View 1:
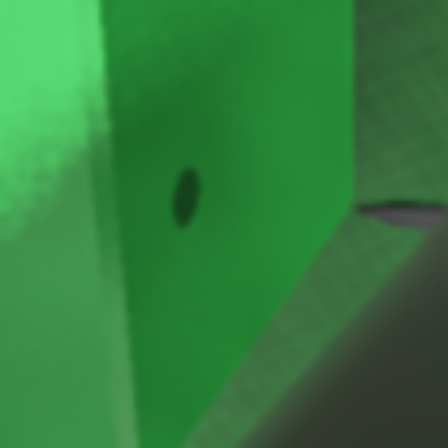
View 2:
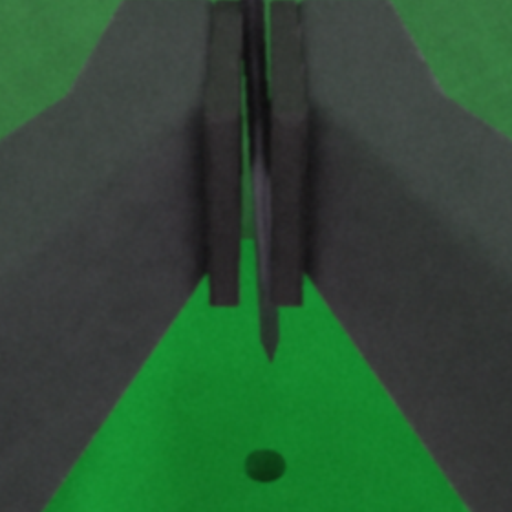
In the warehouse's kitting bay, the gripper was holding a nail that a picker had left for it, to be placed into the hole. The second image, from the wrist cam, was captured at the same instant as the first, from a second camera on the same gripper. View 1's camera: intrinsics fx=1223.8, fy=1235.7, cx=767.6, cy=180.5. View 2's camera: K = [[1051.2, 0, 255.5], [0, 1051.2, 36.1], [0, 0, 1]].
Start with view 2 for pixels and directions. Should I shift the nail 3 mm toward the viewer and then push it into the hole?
No. Tilt the nail's tail end 2.6° to the right and 2.5° away from the viewer, pivoting on its tip. Then make that move, and push it straight in.
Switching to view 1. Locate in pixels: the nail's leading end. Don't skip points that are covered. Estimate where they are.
[355, 208]
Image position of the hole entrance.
[186, 197]
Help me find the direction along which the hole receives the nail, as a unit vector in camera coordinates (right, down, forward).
[-0.99, -0.13, -0.06]
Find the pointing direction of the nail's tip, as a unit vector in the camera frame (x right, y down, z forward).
[-0.99, -0.10, 0.00]
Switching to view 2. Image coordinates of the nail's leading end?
[271, 362]
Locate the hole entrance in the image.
[264, 465]
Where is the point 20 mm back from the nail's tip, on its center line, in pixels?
[262, 198]
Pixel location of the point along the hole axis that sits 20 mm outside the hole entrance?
[265, 309]
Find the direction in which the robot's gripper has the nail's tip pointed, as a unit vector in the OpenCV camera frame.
[0.05, 0.89, 0.46]
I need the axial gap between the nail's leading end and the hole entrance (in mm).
11
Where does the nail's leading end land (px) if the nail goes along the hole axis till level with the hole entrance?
[270, 445]
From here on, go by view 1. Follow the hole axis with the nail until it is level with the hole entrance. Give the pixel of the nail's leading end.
[202, 189]
